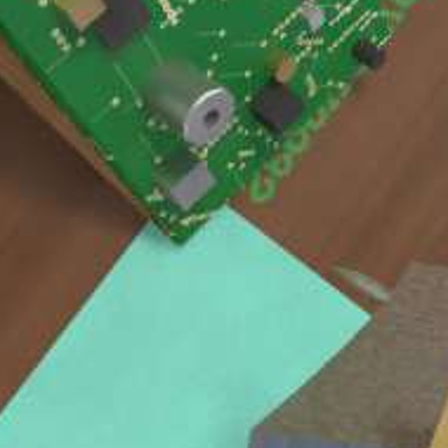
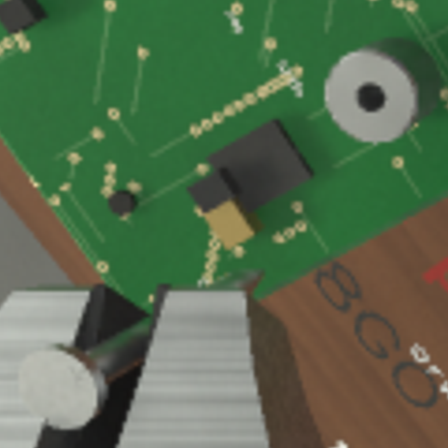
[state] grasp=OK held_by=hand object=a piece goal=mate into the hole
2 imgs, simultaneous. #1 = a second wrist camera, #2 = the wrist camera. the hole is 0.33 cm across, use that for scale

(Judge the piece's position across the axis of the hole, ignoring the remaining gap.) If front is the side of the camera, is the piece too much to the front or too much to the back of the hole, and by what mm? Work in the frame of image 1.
Too much to the front, 6 mm.

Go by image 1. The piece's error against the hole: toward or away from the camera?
Toward

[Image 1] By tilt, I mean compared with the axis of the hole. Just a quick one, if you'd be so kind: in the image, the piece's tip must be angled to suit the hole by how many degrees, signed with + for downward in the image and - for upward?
-6°

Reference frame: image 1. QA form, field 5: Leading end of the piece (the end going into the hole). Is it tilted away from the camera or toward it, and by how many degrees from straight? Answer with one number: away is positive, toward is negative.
6°

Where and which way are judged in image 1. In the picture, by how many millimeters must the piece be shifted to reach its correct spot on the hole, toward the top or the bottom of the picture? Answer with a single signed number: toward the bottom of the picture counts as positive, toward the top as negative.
-7 mm
